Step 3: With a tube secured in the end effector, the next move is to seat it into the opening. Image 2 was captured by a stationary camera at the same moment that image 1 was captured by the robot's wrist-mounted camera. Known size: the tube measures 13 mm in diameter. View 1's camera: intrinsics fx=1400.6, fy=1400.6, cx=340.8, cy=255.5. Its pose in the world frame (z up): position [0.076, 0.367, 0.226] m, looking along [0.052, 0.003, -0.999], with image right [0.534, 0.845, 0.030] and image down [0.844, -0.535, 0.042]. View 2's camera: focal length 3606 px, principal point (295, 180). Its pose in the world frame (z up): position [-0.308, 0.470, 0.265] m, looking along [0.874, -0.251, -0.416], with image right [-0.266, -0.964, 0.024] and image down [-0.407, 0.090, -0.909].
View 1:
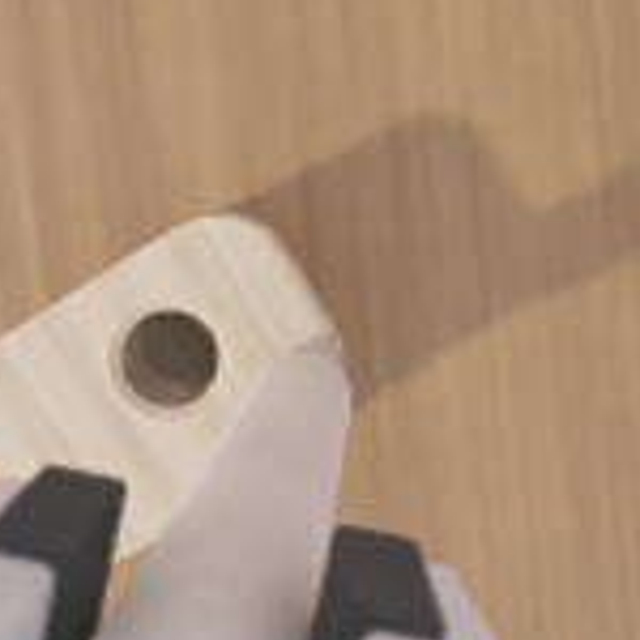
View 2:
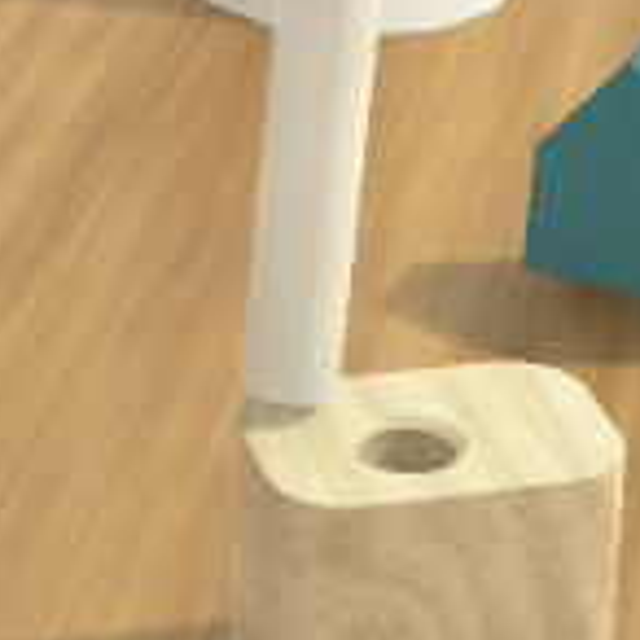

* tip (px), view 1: (301, 400)
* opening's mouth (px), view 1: (169, 360)
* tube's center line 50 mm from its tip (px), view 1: (268, 487)
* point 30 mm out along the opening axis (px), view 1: (144, 391)
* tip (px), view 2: (289, 381)
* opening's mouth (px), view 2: (406, 443)
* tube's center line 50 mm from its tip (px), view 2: (325, 32)
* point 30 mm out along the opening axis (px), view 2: (415, 235)
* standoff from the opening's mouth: 4 mm
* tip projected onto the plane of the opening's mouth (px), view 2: (288, 405)
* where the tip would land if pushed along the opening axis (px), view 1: (301, 396)
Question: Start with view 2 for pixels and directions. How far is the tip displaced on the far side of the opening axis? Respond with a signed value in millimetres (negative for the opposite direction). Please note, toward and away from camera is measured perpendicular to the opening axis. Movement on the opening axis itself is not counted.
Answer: 9
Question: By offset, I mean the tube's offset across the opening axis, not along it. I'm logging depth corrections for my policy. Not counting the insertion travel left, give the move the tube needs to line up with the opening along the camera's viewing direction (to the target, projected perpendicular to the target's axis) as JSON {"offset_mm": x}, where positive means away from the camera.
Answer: {"offset_mm": -9}
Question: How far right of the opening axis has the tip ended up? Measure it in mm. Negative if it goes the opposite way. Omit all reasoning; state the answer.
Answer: -16
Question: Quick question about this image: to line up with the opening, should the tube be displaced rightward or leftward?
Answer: It should be displaced rightward.
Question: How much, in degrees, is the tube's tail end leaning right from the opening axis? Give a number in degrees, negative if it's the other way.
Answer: 4
